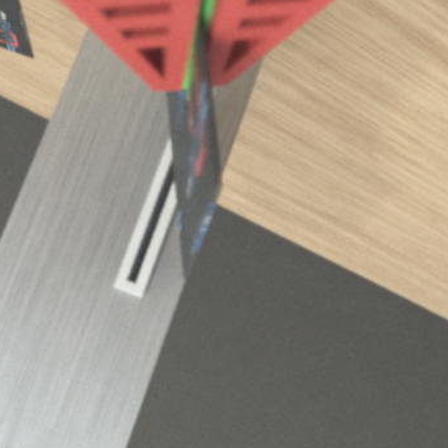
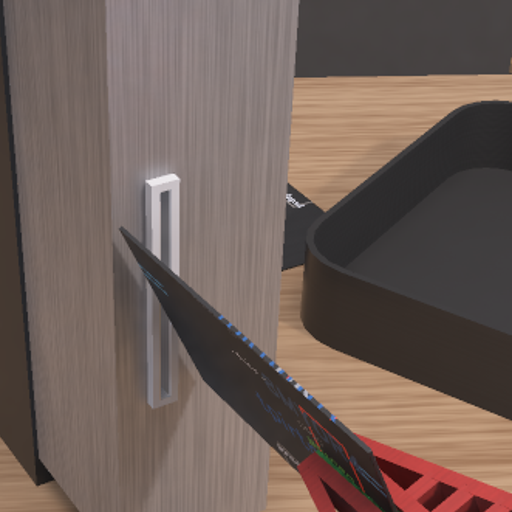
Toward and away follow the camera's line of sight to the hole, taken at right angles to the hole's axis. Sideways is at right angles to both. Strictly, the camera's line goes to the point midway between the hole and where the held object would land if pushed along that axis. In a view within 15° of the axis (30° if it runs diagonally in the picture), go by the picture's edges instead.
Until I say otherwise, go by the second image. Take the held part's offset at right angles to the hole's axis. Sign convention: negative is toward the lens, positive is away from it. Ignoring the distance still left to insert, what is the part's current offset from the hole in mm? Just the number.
1.1
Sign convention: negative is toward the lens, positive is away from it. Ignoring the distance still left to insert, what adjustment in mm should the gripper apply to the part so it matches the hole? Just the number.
-1.1
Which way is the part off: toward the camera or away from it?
Away from the camera, 1.1 mm.
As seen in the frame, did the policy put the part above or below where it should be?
Below
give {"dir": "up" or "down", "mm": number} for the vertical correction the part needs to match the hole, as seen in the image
{"dir": "up", "mm": 1.3}
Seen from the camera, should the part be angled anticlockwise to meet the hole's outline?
No
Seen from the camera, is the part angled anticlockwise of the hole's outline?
Yes
